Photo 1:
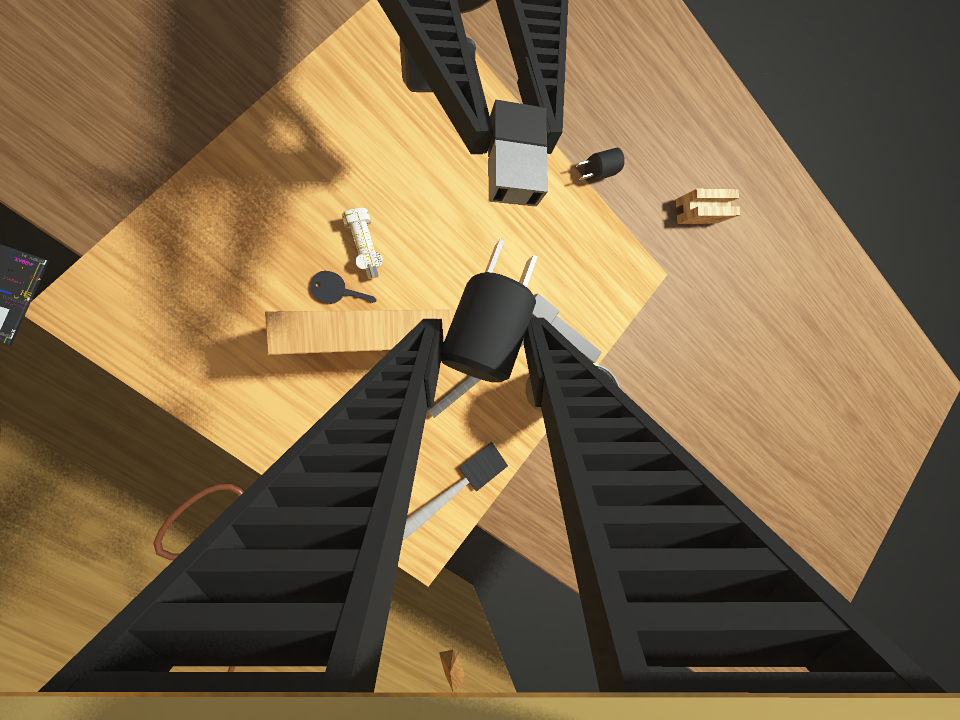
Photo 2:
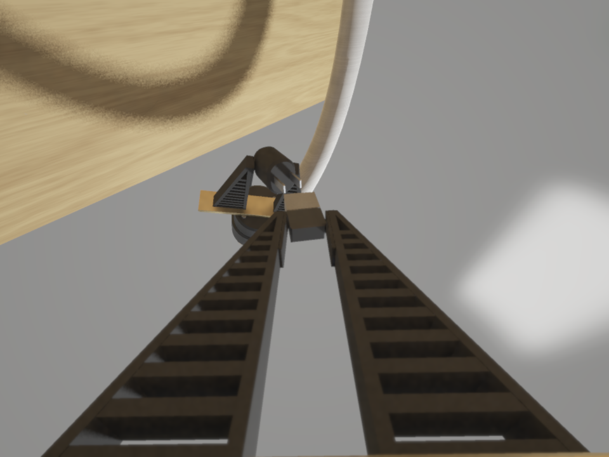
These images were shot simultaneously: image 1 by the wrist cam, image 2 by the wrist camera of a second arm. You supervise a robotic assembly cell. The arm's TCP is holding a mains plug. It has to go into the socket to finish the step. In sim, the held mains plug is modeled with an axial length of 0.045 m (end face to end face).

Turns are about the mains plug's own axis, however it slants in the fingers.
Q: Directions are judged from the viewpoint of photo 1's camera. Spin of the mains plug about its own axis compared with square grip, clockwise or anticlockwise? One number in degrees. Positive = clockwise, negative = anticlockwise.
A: +16
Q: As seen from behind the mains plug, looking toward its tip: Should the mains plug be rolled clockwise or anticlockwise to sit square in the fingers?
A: anticlockwise
